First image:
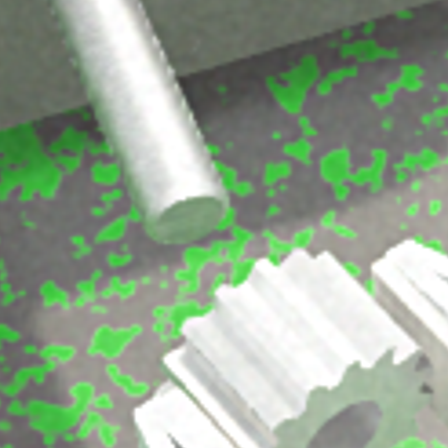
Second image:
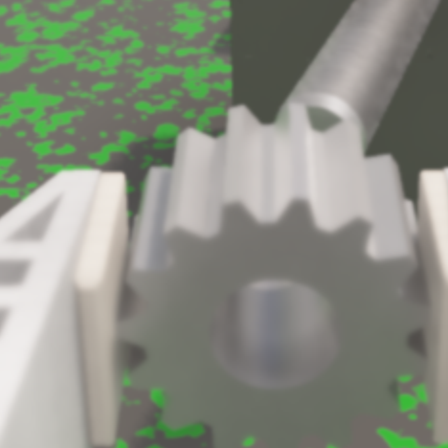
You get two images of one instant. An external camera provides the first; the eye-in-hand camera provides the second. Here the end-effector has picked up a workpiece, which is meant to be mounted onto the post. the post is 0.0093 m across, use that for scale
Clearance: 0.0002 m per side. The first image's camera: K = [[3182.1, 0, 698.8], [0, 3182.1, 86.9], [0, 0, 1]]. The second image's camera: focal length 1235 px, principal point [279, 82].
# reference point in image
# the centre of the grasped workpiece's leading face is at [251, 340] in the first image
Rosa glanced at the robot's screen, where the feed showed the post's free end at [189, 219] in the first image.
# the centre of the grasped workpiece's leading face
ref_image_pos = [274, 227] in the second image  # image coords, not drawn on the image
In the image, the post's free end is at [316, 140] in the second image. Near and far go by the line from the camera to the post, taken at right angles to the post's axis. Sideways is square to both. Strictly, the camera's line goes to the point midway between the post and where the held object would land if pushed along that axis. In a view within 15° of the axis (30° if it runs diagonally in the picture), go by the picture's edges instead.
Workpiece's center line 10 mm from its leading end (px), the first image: [310, 404]
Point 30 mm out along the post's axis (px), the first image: [287, 440]
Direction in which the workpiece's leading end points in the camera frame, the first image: [-0.65, -0.60, 0.46]
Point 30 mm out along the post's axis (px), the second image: [217, 309]
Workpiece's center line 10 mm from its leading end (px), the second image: [275, 295]
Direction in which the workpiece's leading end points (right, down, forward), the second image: [-0.01, -0.42, 0.91]
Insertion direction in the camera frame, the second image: [0.28, -0.38, 0.88]
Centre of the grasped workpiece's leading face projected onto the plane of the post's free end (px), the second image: [324, 141]
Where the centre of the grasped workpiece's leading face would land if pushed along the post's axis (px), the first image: [196, 217]
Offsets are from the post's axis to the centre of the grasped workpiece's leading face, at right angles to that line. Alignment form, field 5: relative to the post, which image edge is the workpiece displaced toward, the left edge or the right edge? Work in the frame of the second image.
Right edge
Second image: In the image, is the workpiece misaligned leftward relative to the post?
No
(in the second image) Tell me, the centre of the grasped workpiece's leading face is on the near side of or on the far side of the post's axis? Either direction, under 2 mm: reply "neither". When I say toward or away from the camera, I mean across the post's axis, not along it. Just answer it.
neither
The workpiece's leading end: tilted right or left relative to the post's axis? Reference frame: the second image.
Left
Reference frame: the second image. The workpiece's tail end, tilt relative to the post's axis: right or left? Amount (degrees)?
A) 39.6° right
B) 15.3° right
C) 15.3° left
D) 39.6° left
B
